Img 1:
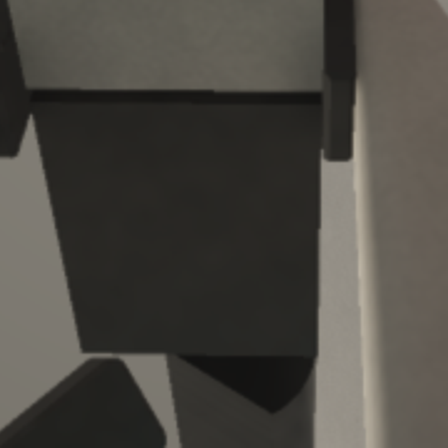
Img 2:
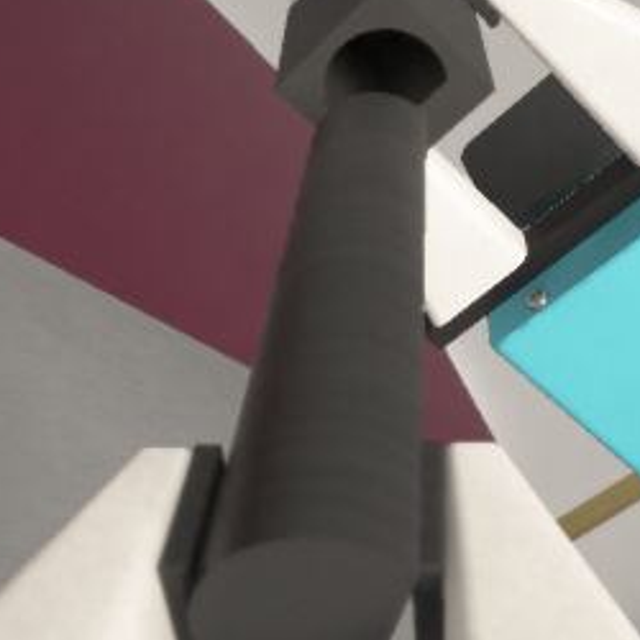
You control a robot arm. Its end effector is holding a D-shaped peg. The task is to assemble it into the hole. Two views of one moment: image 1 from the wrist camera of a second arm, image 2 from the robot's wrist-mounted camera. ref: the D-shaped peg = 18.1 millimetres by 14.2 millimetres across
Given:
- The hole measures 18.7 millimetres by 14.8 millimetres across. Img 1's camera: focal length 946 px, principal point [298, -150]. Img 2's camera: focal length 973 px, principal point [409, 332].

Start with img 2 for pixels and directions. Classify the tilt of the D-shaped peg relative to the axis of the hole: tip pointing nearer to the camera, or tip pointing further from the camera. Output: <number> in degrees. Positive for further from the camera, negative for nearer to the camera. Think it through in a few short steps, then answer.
If it were straight, the D-shaped peg would be seen about 28° from end-on
It's seen about 24° from end-on
Its back end leans 28 - 24 = 4° nearer to the camera, so its tip points further from the camera
=> 4

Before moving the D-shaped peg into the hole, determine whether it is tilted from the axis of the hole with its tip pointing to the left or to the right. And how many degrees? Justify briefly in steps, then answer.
Tip at [375, 155]
50 mm back along its center line: [349, 367]
If it were straight, that would be at [380, 393]
The difference has a component of 29.4 px to the left
At about 10.24 px/mm, that's 29.4 / 10.24 = 2.9 mm
Its back end leans asin(2.9 / 50) = 3° that way, so its tip points to the right
=> right, 3°

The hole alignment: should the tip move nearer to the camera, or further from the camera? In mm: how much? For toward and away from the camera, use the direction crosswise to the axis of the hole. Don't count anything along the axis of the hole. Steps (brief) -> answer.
Img 2: tip at [375, 155], hole at [385, 90]
Img 1: tip at [240, 341], hole at [210, 250]
Let g be the gap along the axis, d the offset away from img 2's camera, and s the offset to the right in img 2
s ≈ -1.6 mm
In img 2 it looks 8.6 mm out along the axis: 0.41 g + 0.91 d + 0.01 s = 8.6
In img 1 it looks 10.3 mm out along the axis: 0.59 g + 0.67 d + 0.46 s = 10.3
Solving: g = 16.3 mm, d = 2.1 mm
=> nearer, 2.1 mm

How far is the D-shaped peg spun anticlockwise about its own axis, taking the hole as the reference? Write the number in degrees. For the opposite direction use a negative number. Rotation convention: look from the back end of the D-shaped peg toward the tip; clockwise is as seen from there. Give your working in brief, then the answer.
Across its tip, its midline runs from [326, 140] to [424, 169]
Matched to the hole, that would run from [338, 120] to [411, 188]
So it's rolled about 29° anticlockwise
=> 29

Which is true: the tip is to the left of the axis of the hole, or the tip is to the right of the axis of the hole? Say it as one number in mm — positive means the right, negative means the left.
-1.6

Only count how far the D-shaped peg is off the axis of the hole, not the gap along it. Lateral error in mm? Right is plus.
-1.6 mm
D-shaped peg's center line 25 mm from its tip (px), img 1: [247, 434]
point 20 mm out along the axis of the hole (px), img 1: [219, 355]
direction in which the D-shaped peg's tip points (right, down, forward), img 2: [0.02, -0.56, 0.83]
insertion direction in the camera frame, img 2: [-0.04, -0.61, 0.79]
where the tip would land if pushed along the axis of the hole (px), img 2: [375, 105]
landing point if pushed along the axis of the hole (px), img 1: [235, 256]
